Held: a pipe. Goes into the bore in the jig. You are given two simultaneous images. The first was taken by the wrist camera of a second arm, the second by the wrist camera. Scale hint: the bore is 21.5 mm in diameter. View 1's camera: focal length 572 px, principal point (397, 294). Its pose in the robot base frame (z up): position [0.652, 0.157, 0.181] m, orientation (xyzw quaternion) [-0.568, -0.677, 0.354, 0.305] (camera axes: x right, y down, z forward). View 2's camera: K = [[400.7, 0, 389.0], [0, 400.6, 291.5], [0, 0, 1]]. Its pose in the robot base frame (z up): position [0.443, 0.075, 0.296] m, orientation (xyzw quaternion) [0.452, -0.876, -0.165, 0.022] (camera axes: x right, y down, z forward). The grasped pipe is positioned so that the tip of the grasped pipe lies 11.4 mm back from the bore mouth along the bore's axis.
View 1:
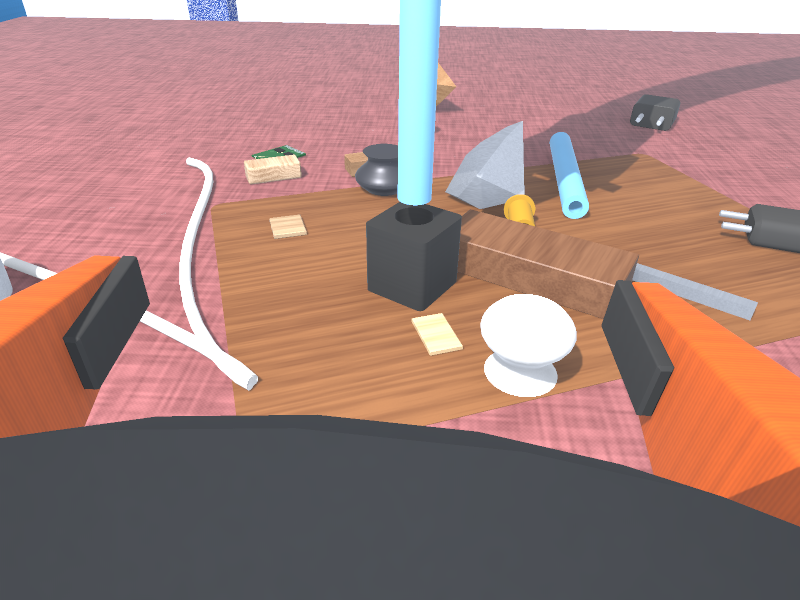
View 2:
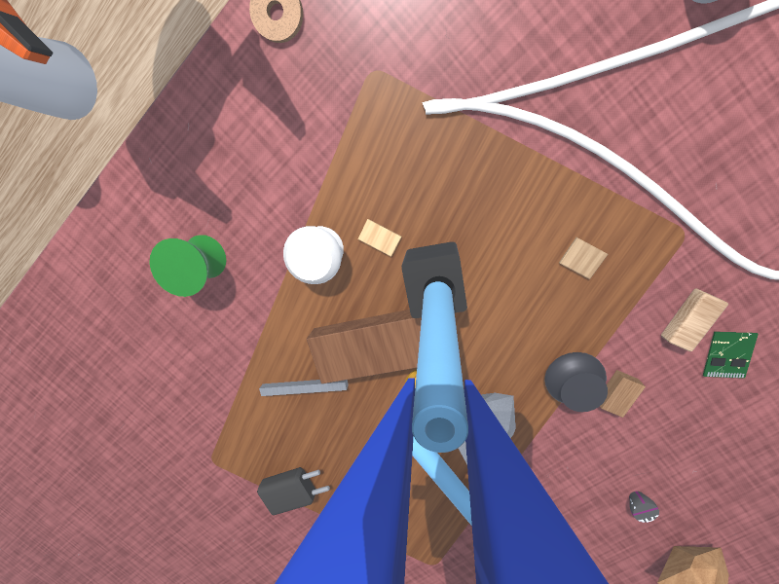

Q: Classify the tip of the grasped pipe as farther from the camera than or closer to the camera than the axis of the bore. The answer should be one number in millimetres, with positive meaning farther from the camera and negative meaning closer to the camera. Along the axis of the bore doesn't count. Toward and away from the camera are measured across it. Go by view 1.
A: -1.6
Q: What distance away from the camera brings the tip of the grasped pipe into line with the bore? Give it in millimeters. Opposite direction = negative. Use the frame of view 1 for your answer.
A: 1.6
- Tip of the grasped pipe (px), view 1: (414, 197)
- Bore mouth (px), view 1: (414, 216)
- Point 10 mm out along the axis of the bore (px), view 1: (414, 199)
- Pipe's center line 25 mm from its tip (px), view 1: (415, 152)
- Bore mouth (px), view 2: (439, 291)
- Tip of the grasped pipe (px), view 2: (437, 295)
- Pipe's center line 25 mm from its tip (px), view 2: (438, 308)
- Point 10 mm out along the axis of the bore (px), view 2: (439, 296)
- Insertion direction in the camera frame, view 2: [0.11, -0.31, 0.94]
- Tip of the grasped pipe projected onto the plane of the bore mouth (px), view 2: (437, 289)
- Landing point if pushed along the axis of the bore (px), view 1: (413, 217)
